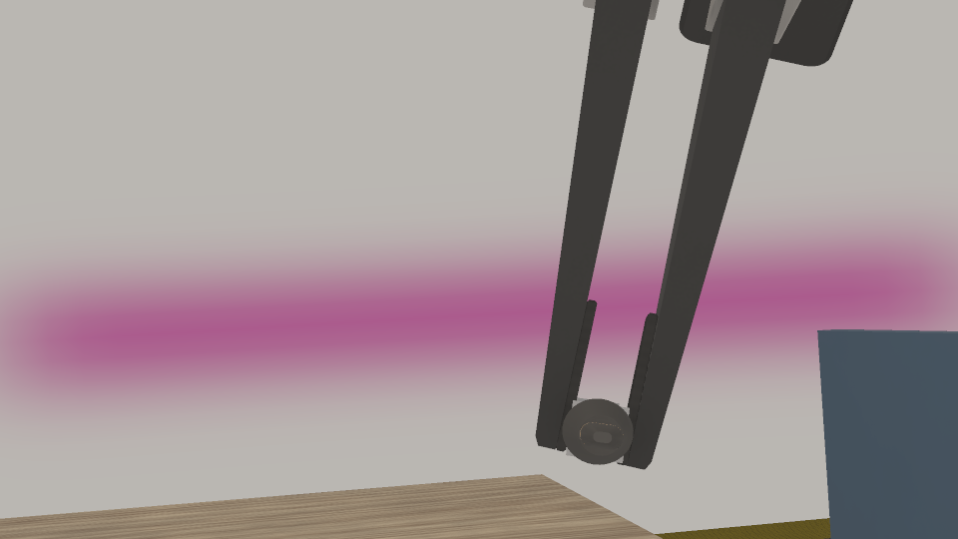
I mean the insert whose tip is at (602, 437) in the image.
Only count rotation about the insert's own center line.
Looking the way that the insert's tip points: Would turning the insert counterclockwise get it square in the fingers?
Yes

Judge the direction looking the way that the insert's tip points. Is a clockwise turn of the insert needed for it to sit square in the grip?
No

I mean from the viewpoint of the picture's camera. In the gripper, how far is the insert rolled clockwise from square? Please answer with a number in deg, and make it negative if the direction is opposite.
-5
